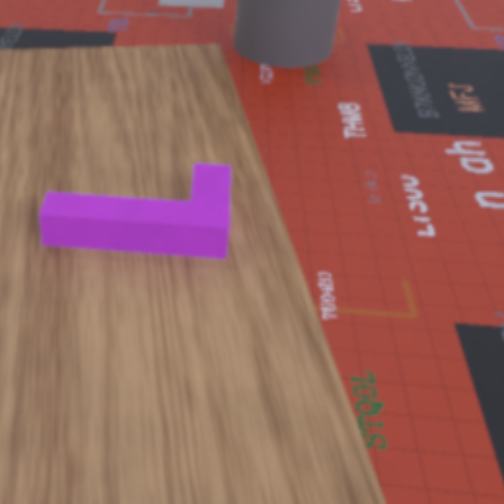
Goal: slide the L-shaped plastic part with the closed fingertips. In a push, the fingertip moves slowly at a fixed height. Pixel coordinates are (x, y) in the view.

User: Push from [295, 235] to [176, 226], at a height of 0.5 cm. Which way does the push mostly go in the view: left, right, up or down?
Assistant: left

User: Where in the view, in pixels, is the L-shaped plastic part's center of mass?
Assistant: [156, 217]

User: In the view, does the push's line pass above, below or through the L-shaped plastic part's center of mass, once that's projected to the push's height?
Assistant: Through it

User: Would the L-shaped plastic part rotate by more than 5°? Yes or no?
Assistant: No
